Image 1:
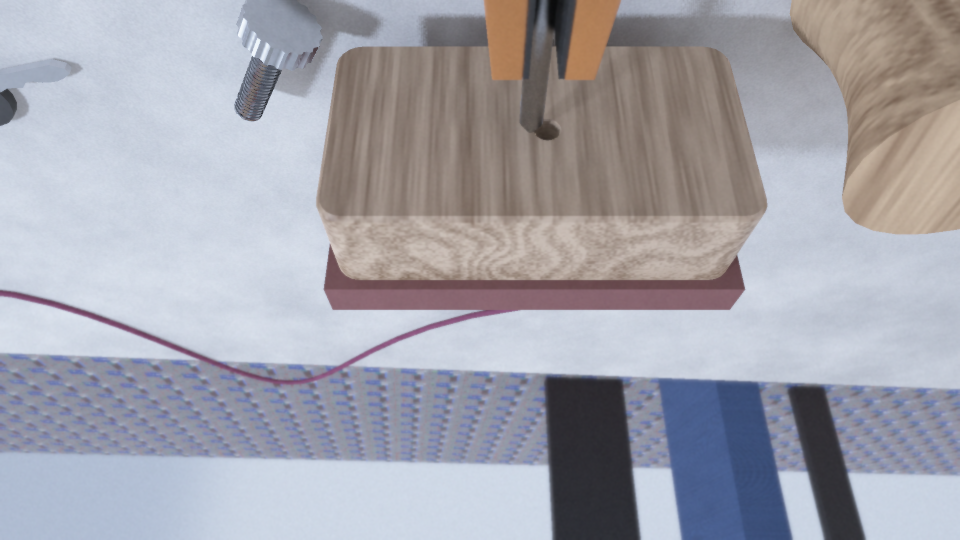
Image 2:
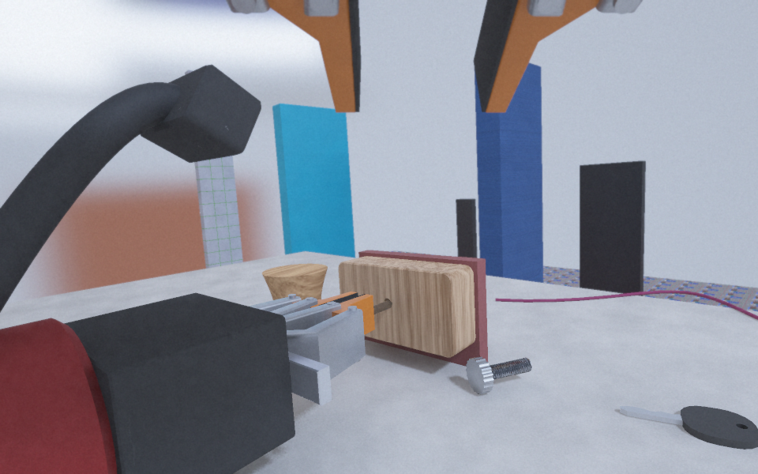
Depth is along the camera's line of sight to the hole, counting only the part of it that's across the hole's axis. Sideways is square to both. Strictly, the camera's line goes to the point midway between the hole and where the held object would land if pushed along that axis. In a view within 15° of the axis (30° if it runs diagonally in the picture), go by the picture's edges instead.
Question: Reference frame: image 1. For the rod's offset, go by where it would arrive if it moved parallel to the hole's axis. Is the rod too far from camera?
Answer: No

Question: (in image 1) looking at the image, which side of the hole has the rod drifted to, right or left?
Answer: left

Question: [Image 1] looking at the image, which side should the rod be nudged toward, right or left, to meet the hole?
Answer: right
